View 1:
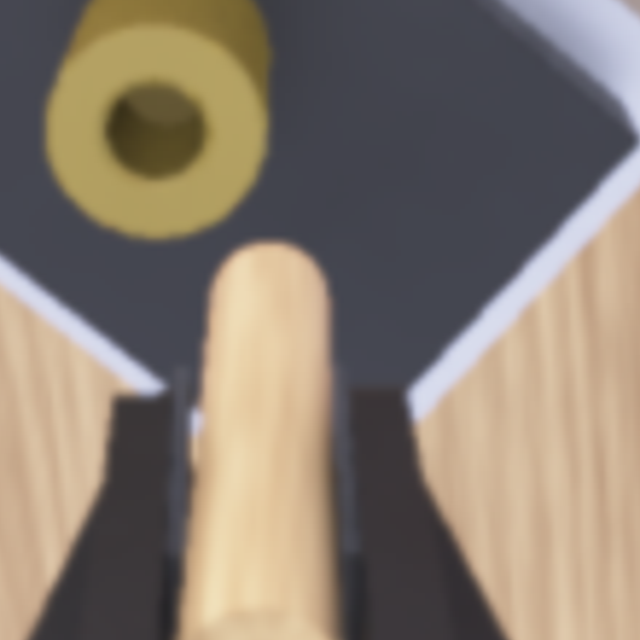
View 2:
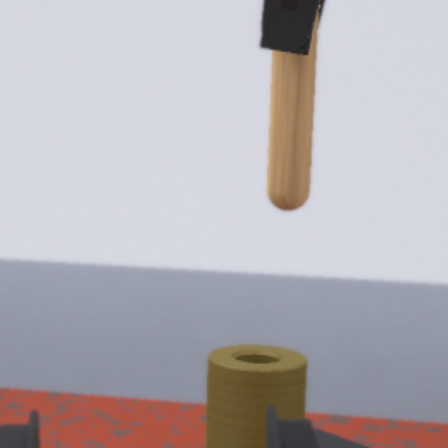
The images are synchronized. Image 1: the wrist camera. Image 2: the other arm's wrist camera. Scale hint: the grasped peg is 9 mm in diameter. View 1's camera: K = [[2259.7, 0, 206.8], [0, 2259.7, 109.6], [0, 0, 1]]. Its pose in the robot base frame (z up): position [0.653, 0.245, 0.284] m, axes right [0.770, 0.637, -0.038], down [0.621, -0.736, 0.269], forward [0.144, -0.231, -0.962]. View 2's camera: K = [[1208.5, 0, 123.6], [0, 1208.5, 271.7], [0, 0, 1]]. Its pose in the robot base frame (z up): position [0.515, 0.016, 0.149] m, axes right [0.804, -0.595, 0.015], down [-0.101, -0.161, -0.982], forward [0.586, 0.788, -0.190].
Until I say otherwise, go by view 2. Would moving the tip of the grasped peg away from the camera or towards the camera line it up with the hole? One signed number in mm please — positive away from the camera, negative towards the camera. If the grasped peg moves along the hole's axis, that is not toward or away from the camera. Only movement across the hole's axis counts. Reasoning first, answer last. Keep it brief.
View 2: tip at [287, 210], hole at [257, 356]
View 1: tip at [270, 281], hole at [155, 134]
Let g be the gap along the axis, d the offset away from view 2's camera, and s the offset to the right in view 2
s ≈ 5.0 mm
In view 2 it looks 30.5 mm out along the axis: 0.97 g + 0.25 d = 30.5
In view 1 it looks 11.4 mm across the axis (right is positive): 0.95 d + 0.32 s = 11.4
Solving: g = 28.8 mm, d = 10.3 mm
So: -10.3
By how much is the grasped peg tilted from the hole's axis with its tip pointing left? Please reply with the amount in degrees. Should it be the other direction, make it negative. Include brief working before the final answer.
Tip at [287, 210]
30 mm back along its center line: [294, 64]
If it were straight, that would be at [293, 64]
The difference has a component of 0.7 px right
At about 4.96 px/mm, that's 0.7 / 4.96 = 0.1 mm
Its rear end leans asin(0.1 / 30) = 0° that way
So: 0
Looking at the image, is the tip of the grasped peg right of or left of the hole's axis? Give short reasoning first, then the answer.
Tip at [287, 210], hole at [257, 356]
Gap along the axis ≈ 28.9 mm
Pushed straight in, it lands at [281, 345]
Its miss has a component of 24.0 px right
Scale that way ≈ 4.83 px/mm
Offset = 24.0 / 4.83 = 5.0 mm
So: Right
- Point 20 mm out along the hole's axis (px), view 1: [140, 201]
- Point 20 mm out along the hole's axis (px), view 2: [261, 260]
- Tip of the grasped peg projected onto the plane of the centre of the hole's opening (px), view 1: [273, 174]
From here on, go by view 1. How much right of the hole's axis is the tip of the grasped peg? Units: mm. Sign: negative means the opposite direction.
11.3
